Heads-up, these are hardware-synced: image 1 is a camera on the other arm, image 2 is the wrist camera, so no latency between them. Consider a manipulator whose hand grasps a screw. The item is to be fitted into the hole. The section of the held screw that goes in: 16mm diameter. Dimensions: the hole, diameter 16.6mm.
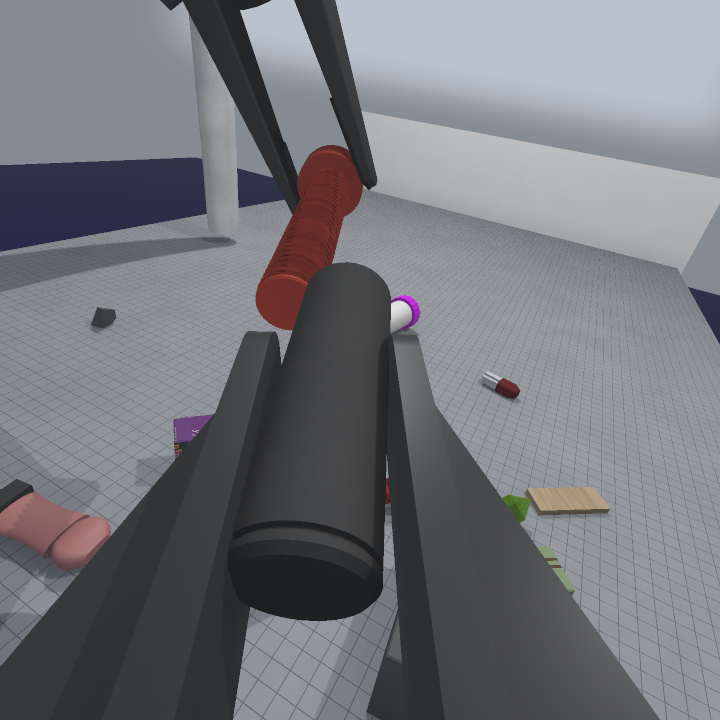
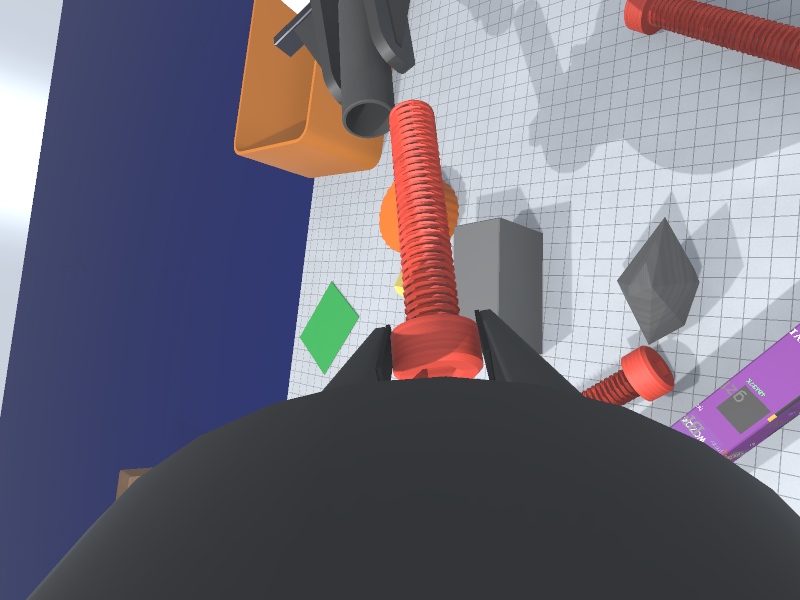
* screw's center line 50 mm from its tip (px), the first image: [317, 221]

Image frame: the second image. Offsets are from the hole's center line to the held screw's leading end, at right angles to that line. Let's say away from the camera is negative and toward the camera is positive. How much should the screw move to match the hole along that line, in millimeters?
-4.9 mm

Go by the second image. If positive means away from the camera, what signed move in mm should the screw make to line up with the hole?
+4.9 mm
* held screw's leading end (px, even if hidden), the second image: [411, 115]
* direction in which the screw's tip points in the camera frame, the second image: [-0.07, -0.89, 0.46]
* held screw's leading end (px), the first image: [287, 305]
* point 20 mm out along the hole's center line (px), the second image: [371, 164]
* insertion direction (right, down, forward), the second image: [-0.07, -0.89, 0.46]
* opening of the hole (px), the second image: [369, 120]
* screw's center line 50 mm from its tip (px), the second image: [424, 238]

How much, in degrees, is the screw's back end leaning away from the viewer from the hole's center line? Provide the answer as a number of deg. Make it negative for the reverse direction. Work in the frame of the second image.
0
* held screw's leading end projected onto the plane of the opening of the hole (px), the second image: [410, 106]
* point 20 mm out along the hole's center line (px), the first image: [355, 258]
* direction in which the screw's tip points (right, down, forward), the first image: [-0.07, 0.63, -0.77]
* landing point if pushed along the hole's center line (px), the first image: [283, 315]
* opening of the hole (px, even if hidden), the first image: [348, 300]

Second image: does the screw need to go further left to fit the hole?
yes

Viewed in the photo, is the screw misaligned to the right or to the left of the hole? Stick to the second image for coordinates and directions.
Right

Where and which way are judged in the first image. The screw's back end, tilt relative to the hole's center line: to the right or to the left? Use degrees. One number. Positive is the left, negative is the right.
0
